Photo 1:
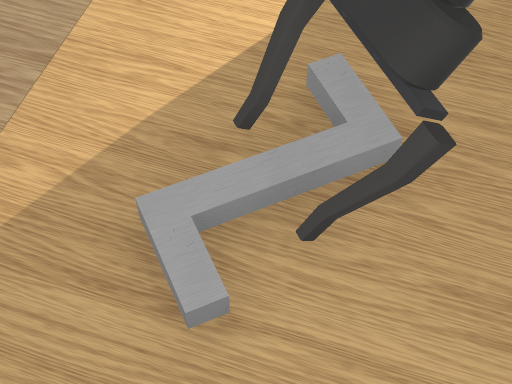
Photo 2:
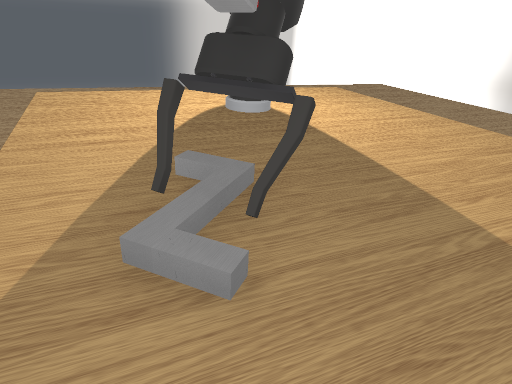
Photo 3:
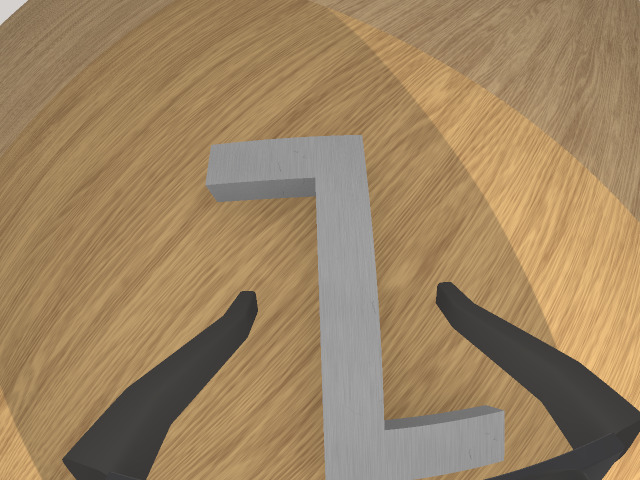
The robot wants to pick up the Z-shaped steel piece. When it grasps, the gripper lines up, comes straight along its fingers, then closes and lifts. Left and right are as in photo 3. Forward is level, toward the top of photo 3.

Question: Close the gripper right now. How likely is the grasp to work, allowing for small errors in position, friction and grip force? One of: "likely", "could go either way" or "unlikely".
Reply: likely
